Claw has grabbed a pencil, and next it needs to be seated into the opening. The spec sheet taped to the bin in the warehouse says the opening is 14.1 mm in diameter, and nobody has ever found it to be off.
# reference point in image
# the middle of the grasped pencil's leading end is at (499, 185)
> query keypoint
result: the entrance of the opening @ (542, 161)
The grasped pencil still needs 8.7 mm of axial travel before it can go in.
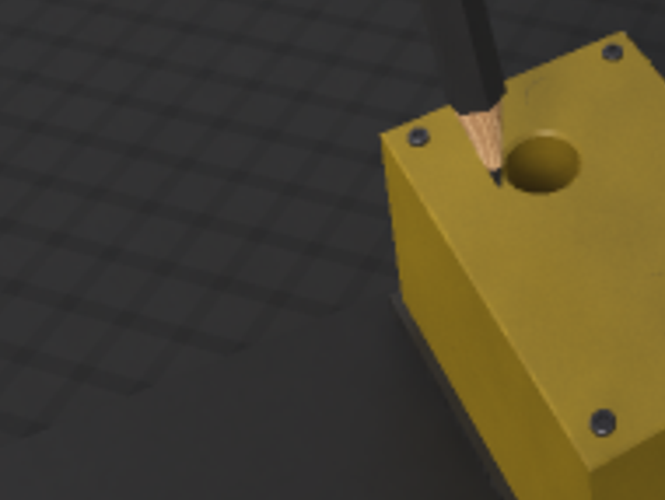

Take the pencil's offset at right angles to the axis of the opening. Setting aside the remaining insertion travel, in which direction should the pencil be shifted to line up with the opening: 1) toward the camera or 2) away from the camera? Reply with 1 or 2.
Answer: 2
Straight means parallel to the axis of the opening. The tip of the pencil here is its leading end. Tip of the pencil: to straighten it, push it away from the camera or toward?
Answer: Away
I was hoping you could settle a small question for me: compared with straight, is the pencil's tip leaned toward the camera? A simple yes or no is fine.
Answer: Yes
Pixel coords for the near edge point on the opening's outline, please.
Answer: (544, 190)
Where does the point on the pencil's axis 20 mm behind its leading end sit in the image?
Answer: (476, 94)
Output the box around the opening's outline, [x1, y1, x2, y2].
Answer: [504, 133, 579, 190]
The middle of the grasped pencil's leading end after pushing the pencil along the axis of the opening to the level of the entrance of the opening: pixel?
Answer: (502, 218)
